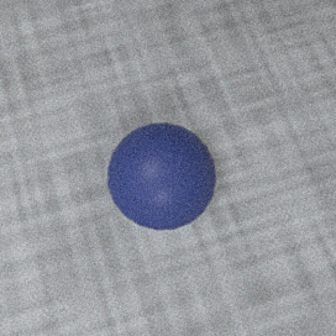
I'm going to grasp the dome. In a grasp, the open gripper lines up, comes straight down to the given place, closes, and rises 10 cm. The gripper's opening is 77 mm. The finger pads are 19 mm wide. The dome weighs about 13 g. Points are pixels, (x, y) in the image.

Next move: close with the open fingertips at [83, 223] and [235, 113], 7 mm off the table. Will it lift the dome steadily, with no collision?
Yes.
